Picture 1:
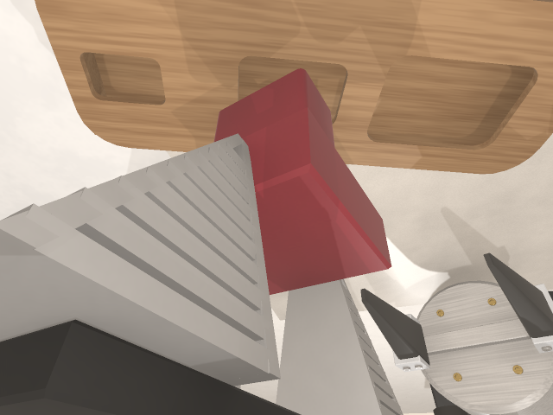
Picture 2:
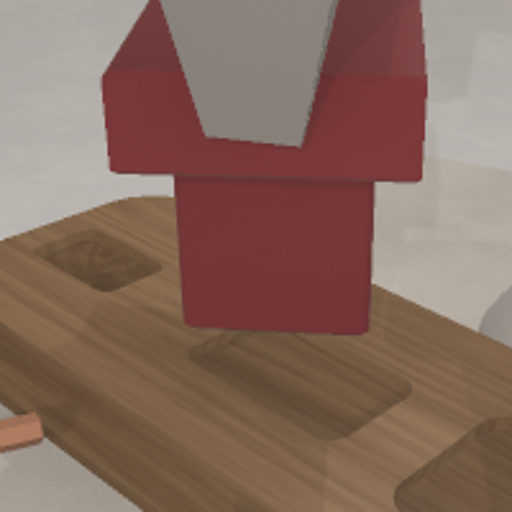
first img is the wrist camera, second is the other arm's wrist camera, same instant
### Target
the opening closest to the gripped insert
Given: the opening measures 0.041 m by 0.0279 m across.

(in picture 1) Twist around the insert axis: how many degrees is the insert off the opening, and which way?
37°, counterclockwise
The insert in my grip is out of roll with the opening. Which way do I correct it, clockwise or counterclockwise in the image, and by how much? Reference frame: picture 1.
Clockwise, by 37°.
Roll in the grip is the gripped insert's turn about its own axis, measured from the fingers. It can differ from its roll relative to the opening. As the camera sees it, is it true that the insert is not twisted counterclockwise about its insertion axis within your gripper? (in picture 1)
No
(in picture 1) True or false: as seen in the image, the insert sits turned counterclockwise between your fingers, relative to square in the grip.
True
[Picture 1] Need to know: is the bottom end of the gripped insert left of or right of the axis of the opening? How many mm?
left, 6.1 mm
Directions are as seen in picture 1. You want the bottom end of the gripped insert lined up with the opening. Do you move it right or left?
right
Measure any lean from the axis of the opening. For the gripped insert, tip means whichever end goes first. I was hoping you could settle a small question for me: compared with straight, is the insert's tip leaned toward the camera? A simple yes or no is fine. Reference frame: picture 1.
Yes
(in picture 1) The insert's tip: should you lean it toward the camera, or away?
away
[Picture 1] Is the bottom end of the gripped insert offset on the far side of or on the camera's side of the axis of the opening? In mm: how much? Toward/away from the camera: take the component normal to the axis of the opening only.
camera's side, 0.9 mm
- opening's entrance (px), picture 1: (290, 94)
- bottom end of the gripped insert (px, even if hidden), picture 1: (274, 111)
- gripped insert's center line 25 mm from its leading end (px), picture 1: (272, 162)
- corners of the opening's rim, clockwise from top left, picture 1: (238, 54), (350, 65), (333, 128), (237, 120)
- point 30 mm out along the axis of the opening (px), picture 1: (292, 142)
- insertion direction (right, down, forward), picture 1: [0.01, -0.75, 0.66]
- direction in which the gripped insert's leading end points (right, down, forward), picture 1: [0.02, -0.81, 0.58]
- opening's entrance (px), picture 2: (298, 370)
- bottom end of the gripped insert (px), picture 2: (279, 302)
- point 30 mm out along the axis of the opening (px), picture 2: (308, 236)
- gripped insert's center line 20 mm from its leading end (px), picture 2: (278, 214)
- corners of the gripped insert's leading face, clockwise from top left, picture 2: (204, 271), (365, 277), (363, 336), (188, 327)
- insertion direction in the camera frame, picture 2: [-0.04, 0.91, 0.42]
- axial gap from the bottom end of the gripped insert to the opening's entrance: 13.1 mm
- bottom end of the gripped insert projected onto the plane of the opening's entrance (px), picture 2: (276, 357)
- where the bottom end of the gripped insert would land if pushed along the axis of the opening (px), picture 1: (274, 92)
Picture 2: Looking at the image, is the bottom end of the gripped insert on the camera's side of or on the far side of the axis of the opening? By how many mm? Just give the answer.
far side, 4.1 mm
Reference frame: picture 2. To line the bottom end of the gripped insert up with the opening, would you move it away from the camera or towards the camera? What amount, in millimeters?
towards, 4.1 mm
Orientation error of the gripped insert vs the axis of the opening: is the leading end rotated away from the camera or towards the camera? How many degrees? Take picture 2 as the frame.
away, 4°
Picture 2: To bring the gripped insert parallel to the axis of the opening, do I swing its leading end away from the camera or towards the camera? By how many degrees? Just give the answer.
towards, 4°
